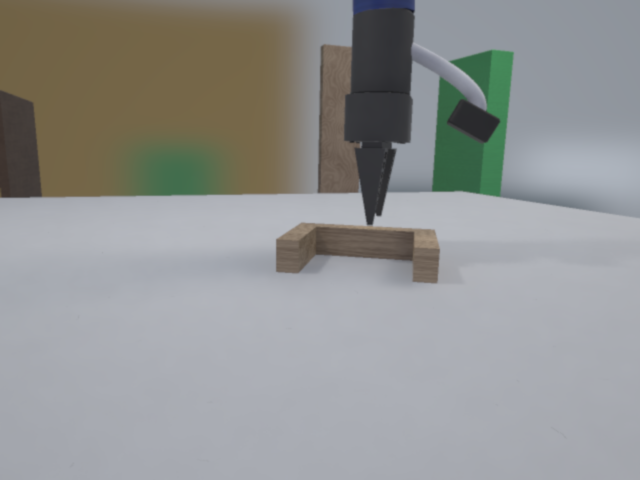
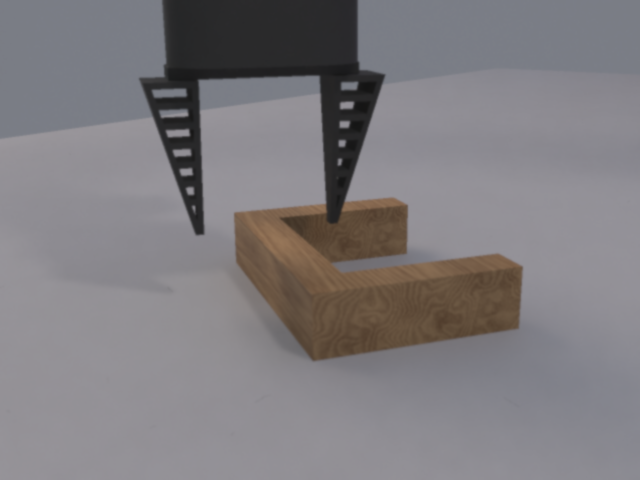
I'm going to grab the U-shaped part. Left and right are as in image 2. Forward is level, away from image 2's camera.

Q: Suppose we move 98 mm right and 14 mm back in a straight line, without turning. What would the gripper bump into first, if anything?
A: Nothing
